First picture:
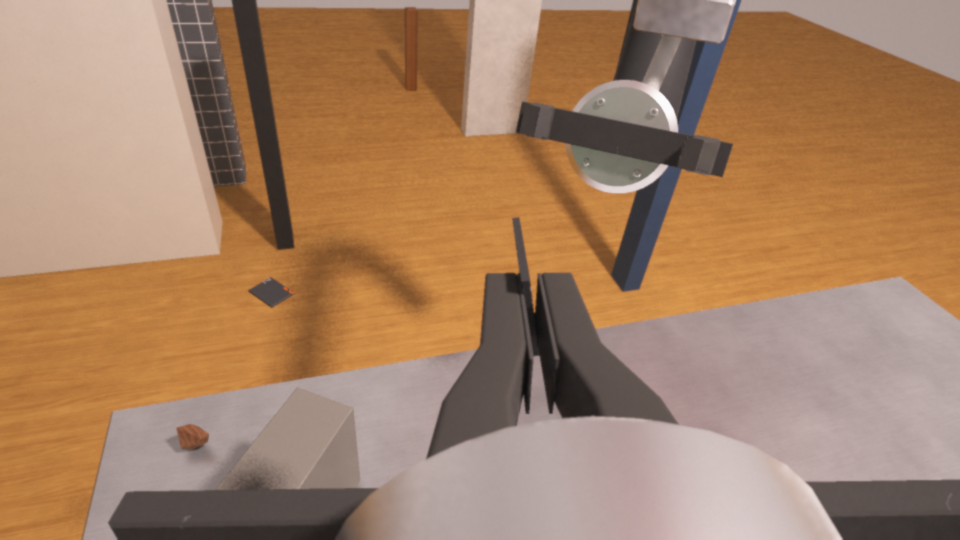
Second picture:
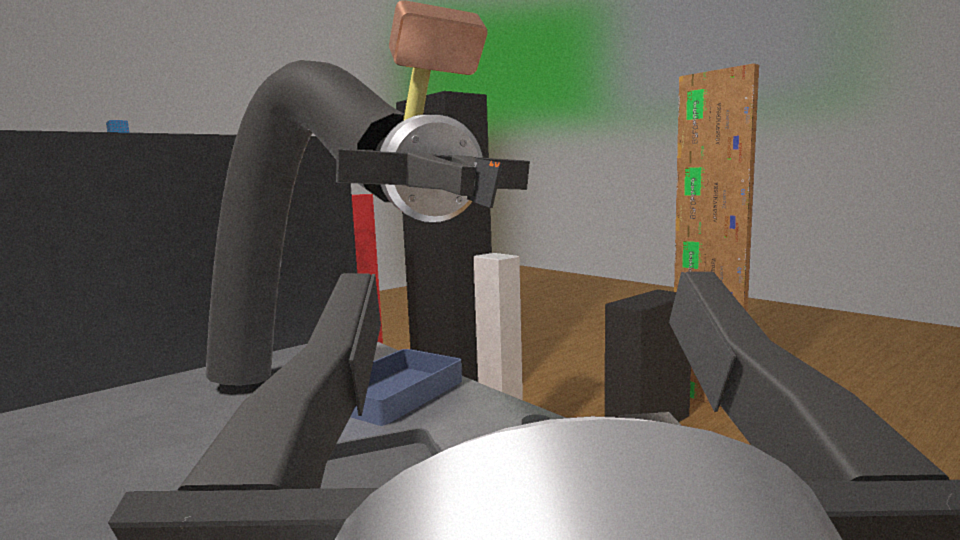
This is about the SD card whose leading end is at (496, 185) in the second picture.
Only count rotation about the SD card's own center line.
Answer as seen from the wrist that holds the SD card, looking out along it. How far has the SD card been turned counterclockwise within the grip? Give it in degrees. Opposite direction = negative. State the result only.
9
